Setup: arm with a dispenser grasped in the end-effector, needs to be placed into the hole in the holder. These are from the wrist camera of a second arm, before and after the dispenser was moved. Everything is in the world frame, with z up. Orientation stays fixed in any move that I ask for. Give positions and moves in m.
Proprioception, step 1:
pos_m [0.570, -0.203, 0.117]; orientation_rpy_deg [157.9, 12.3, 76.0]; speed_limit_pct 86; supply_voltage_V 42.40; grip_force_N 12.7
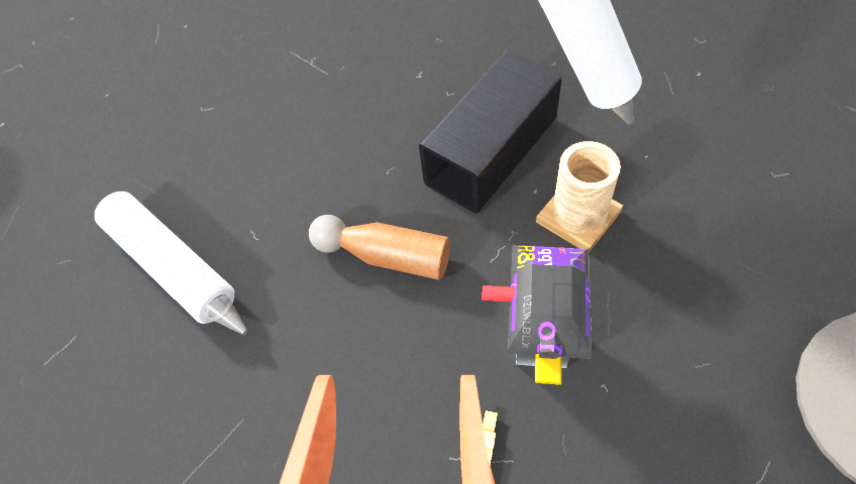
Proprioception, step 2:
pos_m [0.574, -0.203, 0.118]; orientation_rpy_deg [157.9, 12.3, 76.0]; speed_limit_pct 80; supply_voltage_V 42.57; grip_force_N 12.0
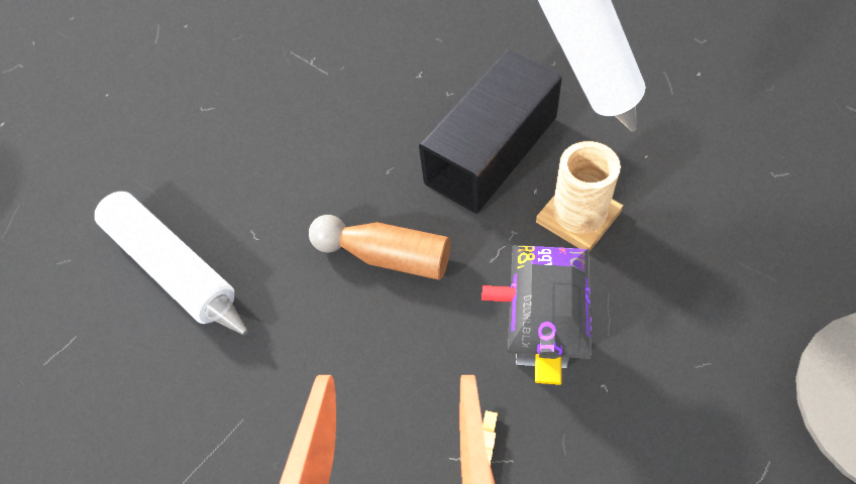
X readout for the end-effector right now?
0.574 m
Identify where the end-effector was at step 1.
[0.570, -0.203, 0.117]
